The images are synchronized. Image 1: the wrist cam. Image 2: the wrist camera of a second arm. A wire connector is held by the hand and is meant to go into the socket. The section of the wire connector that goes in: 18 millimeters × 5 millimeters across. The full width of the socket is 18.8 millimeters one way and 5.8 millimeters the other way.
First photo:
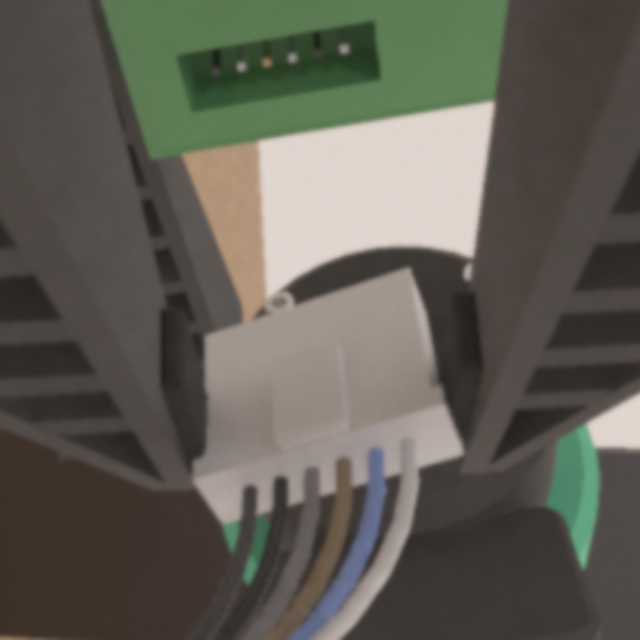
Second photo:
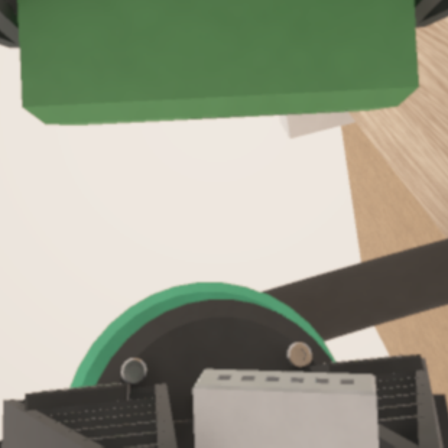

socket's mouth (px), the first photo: (280, 67)
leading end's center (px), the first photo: (315, 322)
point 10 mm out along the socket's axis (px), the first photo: (282, 122)
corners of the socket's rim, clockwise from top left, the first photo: (175, 55), (374, 20), (381, 80), (191, 112)
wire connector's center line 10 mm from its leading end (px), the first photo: (322, 402)
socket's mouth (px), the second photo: (271, 114)
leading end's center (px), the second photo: (284, 379)
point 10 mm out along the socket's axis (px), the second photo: (275, 200)
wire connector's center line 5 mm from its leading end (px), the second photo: (286, 429)
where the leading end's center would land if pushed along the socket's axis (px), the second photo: (270, 112)
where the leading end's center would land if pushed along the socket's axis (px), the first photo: (303, 150)

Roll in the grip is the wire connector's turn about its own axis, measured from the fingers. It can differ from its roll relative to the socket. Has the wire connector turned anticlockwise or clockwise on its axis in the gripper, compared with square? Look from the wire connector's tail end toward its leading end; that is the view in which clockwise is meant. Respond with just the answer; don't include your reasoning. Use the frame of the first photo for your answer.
anticlockwise

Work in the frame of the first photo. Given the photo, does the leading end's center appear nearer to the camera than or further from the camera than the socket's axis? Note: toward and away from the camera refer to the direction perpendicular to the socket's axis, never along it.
further

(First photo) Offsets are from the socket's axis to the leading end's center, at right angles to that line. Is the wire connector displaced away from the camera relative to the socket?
Yes

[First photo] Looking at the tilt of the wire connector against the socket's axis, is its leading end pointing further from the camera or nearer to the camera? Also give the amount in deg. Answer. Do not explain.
0 degrees

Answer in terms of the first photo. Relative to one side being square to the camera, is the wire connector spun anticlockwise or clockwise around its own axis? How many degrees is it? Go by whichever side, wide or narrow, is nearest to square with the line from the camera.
17 degrees anticlockwise

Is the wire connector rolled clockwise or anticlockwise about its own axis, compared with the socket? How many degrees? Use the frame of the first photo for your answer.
11 degrees anticlockwise

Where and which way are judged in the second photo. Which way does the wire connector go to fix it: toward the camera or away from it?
Away from the camera, 8.9 mm.

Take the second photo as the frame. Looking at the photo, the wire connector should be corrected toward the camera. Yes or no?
No
